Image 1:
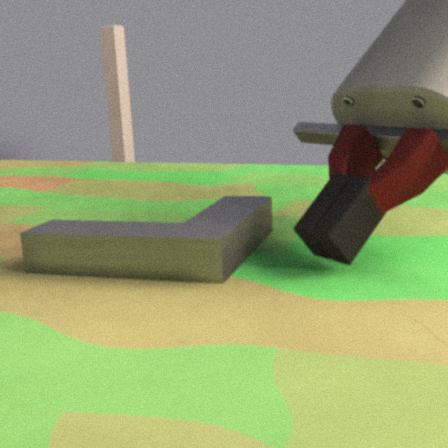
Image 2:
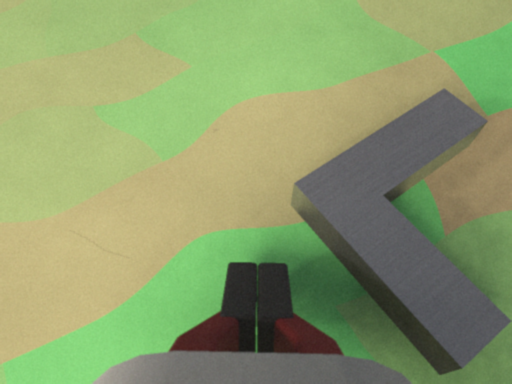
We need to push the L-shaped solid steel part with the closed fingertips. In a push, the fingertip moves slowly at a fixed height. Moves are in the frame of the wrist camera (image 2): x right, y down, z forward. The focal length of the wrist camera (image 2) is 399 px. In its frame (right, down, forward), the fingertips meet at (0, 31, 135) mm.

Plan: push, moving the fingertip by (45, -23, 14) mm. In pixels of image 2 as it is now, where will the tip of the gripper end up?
(377, 214)

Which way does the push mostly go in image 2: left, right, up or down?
right

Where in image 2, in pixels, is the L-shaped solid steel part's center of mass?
(396, 204)

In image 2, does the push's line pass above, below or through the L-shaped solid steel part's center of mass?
Through it

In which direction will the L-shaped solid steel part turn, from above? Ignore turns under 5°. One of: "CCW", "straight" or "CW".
straight
